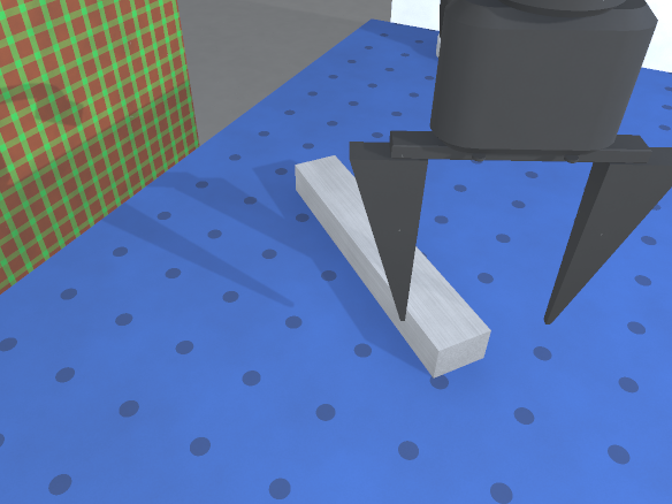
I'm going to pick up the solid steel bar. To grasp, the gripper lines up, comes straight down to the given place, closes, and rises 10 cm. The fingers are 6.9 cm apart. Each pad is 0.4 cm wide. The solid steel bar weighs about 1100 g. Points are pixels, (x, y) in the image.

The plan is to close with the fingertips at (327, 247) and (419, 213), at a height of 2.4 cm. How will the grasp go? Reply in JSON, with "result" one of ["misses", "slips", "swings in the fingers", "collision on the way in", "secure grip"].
{"result": "misses"}
